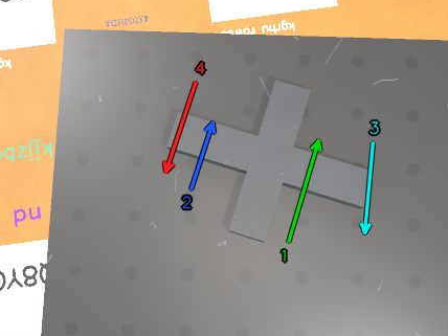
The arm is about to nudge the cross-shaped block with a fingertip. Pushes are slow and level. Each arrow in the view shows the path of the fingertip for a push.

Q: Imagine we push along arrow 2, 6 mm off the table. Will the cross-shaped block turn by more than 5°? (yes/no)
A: yes
